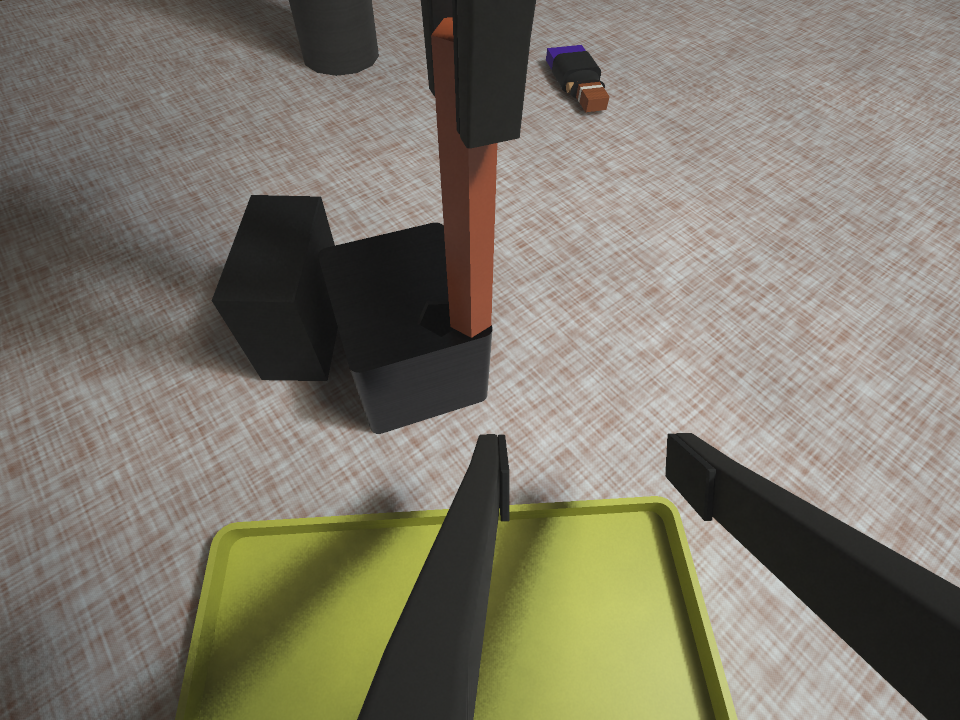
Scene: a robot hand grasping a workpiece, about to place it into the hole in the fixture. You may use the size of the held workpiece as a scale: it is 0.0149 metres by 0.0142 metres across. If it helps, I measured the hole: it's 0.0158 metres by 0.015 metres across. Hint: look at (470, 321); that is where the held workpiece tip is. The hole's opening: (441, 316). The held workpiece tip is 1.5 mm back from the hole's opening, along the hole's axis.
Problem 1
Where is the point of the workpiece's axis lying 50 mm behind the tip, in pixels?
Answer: (468, 209)
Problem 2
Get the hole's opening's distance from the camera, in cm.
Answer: 19.4 cm
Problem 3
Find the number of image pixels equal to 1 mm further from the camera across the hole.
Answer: 2.1
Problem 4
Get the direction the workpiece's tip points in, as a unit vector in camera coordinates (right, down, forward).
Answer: [0.00, 0.59, 0.81]
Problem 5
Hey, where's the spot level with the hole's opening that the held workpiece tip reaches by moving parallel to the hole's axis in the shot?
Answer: (470, 323)
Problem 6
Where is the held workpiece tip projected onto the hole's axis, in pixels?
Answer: (441, 314)
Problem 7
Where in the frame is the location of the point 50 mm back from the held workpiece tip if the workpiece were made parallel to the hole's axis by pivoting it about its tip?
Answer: (472, 214)
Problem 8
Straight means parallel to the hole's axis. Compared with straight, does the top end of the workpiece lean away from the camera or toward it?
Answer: away
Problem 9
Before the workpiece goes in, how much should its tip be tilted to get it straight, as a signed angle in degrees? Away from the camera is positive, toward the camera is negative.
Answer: +3°
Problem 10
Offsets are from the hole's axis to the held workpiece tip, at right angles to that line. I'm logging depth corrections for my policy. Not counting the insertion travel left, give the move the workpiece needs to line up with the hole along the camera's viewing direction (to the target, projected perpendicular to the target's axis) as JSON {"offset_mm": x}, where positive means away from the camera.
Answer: {"offset_mm": 3}
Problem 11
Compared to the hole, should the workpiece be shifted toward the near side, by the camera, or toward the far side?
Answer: Toward the far side, 3 mm.
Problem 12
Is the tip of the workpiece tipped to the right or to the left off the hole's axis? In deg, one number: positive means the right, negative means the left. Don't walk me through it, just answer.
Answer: 1
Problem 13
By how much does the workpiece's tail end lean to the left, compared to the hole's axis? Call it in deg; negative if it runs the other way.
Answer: 1
